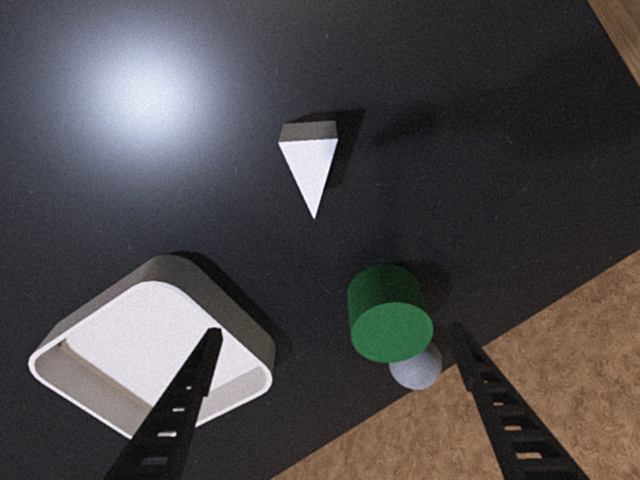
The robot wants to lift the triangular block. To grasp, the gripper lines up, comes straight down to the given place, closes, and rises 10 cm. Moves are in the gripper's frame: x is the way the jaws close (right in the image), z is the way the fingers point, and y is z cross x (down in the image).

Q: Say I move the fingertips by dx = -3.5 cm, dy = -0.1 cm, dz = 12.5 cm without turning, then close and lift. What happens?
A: It's held firmly, and lifts cleanly.

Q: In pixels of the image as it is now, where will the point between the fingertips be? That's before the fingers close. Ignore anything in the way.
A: [273, 193]

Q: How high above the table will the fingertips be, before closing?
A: 2.4 cm
